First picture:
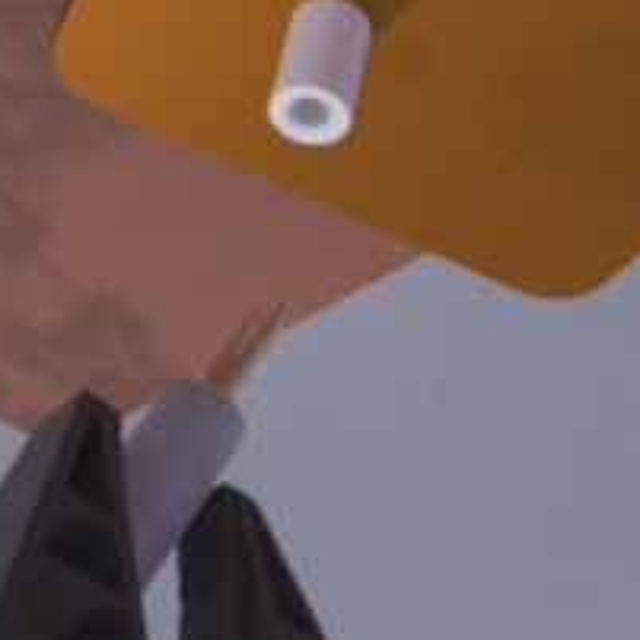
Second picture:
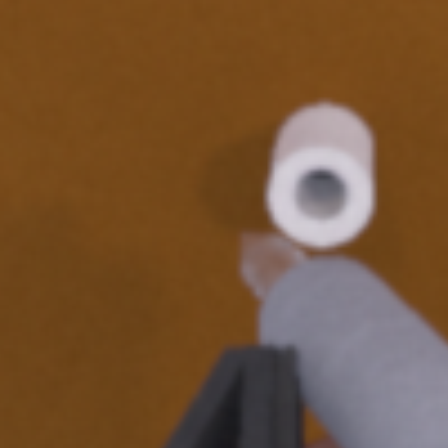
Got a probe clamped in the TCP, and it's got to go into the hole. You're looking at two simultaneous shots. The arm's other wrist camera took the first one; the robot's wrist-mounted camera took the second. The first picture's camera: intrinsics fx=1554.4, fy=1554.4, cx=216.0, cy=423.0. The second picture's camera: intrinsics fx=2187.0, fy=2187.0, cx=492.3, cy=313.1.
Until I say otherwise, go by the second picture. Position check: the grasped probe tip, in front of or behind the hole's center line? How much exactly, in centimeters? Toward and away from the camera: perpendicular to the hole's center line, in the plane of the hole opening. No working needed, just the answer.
in front, 0.3 cm

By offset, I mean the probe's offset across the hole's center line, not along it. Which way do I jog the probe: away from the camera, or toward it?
away

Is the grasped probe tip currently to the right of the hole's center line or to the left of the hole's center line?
left

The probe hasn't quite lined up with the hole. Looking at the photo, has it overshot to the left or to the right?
It has overshot to the left.

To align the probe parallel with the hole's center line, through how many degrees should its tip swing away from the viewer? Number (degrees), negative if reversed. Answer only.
-4

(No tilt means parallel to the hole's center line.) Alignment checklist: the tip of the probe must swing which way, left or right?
right

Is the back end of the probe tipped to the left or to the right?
right
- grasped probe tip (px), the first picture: x=283, y=297
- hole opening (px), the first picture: x=309, y=115
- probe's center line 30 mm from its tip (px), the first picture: x=169, y=464
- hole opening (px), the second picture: x=320, y=196
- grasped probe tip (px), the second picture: x=245, y=237
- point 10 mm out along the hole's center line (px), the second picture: x=317, y=230
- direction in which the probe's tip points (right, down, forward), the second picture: [-0.37, -0.32, 0.87]
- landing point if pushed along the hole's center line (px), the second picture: x=259, y=161
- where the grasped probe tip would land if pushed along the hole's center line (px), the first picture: x=317, y=153

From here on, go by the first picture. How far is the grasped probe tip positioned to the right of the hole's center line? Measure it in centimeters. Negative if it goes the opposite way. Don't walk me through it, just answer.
0.2
